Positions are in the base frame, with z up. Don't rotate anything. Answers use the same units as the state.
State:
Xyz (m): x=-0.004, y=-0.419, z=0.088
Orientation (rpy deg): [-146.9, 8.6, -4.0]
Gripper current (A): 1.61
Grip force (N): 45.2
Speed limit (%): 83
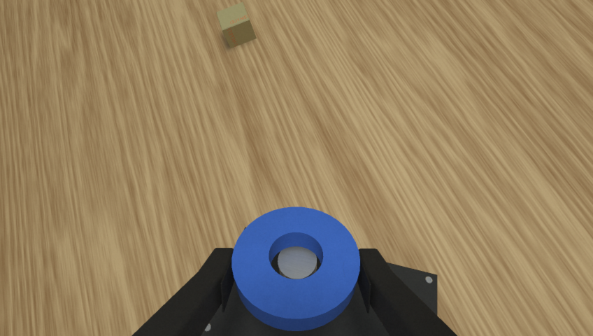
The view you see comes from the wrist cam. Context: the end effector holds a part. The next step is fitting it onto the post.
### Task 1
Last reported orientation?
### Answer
[-146.9, 8.6, -4.0]
